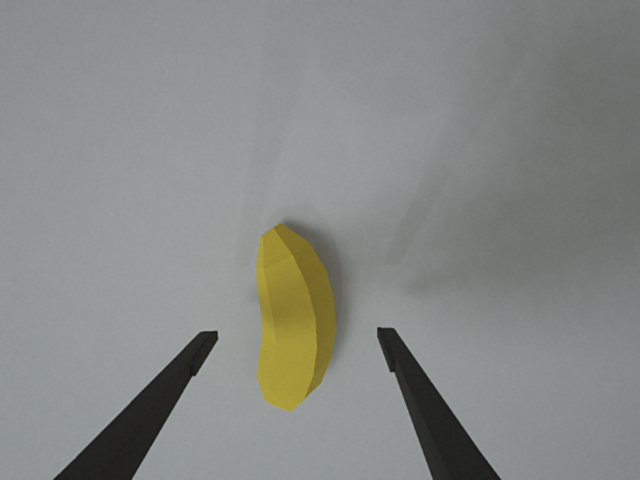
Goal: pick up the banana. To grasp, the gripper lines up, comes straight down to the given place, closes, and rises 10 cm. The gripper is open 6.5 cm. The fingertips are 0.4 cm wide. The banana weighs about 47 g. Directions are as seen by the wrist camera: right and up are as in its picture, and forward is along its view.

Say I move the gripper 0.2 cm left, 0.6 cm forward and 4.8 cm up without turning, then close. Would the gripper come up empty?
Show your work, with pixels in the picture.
Open fingertips: [218, 219] and [368, 216]
Their height above the table: 1.1 cm
Way in: clear.
Between the pads: nothing. They close 0.3 cm to the side of it.
Answer: Yes.
